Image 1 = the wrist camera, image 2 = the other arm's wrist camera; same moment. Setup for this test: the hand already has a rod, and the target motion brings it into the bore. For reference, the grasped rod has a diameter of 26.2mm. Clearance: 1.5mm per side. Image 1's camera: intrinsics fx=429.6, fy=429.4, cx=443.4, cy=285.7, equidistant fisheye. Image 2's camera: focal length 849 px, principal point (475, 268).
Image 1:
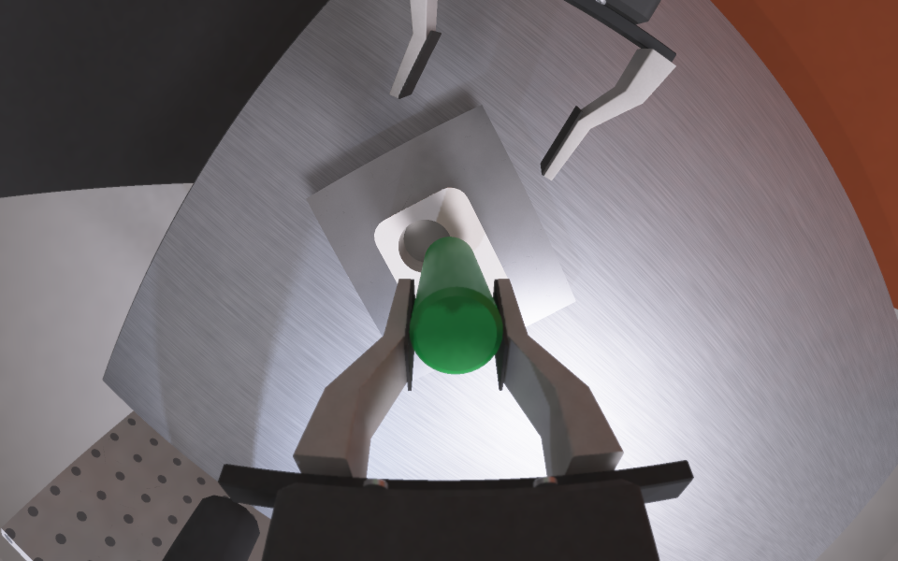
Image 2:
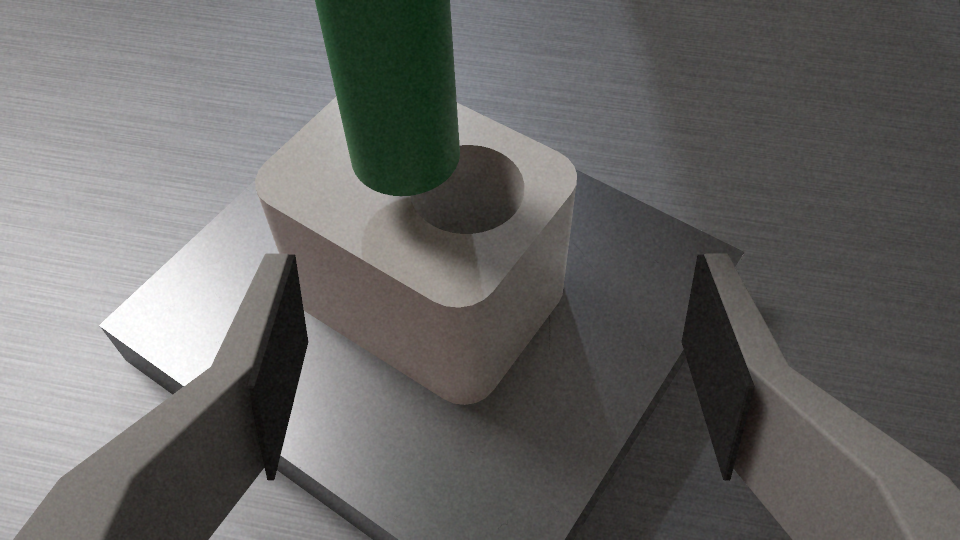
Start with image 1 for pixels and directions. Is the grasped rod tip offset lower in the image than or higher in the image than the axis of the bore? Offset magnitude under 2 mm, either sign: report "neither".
Lower
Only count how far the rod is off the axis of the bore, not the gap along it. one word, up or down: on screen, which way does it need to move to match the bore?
up
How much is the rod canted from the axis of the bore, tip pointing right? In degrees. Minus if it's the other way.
-0.3
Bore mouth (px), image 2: (467, 187)
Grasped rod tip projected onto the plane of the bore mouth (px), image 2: (410, 190)
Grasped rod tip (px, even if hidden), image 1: (449, 261)
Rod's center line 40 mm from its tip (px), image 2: (387, 26)
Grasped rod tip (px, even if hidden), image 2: (406, 159)
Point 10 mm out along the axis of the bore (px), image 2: (466, 161)
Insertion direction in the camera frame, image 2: [0.02, 0.56, 0.83]
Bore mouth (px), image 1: (425, 246)
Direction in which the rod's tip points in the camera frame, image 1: [-0.01, -0.24, 0.97]
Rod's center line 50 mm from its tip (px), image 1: (451, 284)
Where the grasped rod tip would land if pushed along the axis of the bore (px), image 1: (449, 257)
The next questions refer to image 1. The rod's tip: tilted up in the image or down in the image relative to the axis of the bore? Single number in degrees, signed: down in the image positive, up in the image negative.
-0.9
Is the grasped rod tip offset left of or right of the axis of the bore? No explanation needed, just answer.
Right
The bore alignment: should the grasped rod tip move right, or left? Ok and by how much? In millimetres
Left, 13 mm
